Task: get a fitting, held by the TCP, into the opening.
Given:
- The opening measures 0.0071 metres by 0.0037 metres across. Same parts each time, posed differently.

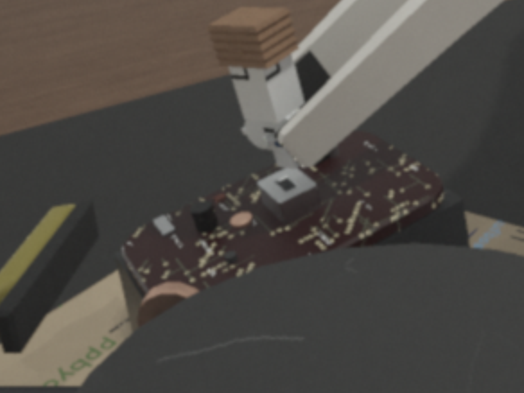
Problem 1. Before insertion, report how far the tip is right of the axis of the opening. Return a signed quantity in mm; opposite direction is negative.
2
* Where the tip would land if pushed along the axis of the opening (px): x=294, y=181

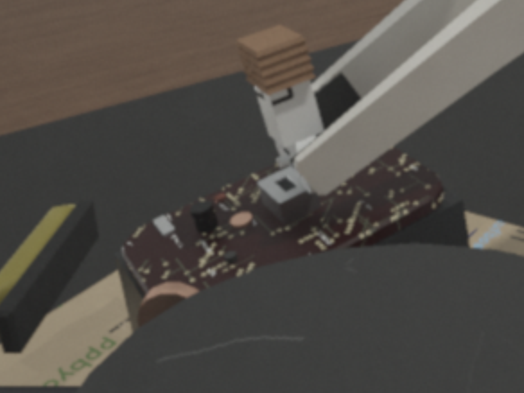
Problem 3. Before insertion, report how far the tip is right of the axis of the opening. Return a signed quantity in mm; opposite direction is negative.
7
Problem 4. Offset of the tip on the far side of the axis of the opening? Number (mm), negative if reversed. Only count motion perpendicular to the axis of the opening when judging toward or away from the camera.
-7
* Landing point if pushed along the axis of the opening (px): x=312, y=189

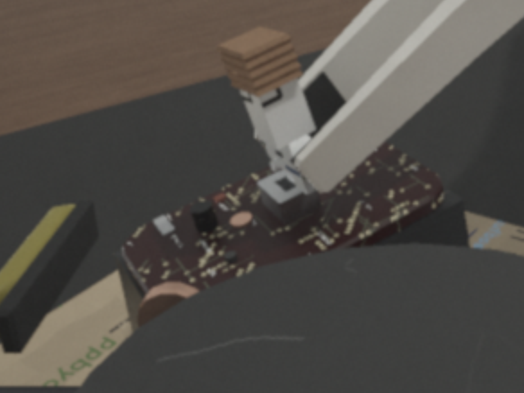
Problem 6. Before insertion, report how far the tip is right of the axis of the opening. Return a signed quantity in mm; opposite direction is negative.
5
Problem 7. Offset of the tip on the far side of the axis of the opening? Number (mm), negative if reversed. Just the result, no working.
-10
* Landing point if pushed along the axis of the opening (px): x=309, y=195

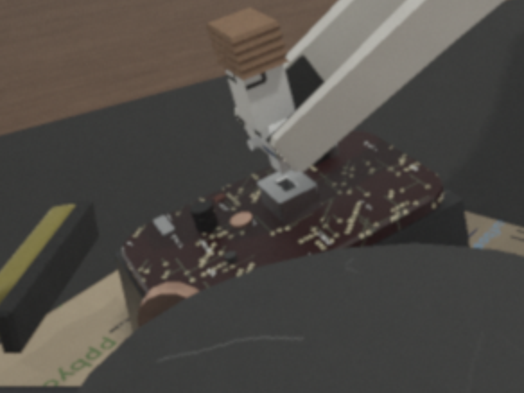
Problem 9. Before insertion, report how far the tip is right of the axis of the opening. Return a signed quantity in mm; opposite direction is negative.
0
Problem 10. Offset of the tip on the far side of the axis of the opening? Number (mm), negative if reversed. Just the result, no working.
0
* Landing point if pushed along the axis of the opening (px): x=286, y=183

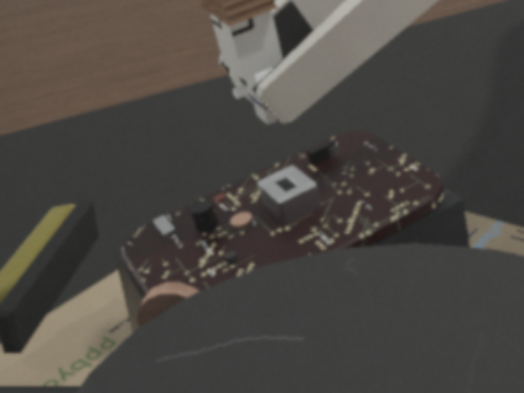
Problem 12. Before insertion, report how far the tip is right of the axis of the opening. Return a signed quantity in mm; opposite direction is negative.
0
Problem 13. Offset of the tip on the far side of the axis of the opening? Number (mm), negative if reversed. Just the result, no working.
0
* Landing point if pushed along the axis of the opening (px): x=286, y=183

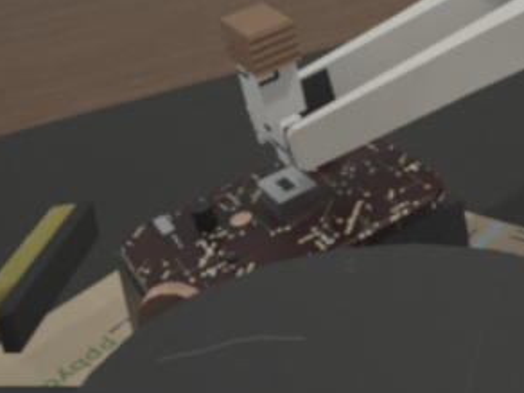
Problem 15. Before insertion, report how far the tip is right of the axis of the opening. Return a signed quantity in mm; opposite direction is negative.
3
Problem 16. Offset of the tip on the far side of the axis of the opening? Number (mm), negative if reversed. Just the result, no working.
3
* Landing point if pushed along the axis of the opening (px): x=293, y=176
